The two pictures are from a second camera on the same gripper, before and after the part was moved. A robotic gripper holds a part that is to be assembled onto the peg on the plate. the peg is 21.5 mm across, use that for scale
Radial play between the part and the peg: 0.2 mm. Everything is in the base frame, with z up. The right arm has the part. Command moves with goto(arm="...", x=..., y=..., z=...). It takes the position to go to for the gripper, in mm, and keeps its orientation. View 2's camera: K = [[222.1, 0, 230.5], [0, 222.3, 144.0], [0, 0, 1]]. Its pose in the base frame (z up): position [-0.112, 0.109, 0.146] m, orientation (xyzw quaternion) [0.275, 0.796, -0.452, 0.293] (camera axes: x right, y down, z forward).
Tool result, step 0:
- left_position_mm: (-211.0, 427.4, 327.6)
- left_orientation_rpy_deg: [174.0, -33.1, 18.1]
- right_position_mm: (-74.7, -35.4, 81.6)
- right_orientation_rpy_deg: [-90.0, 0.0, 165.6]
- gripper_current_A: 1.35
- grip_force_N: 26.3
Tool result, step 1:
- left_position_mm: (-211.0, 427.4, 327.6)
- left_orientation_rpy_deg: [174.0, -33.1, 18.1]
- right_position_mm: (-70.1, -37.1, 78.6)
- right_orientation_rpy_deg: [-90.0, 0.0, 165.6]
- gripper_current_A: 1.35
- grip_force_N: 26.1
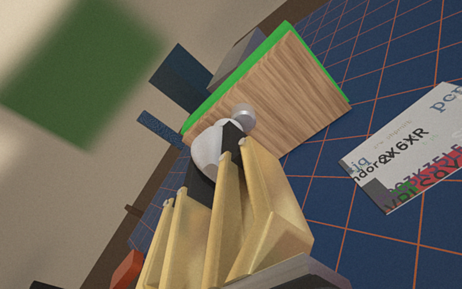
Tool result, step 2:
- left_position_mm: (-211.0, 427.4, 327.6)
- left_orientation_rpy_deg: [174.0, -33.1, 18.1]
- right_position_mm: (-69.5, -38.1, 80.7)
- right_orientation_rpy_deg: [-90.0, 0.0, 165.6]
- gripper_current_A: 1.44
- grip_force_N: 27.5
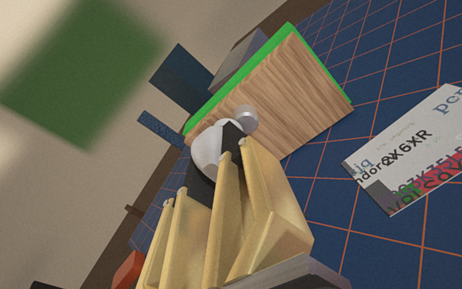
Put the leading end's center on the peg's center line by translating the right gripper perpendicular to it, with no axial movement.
goto(arm="right", x=-83.9, y=-34.4, z=74.1)
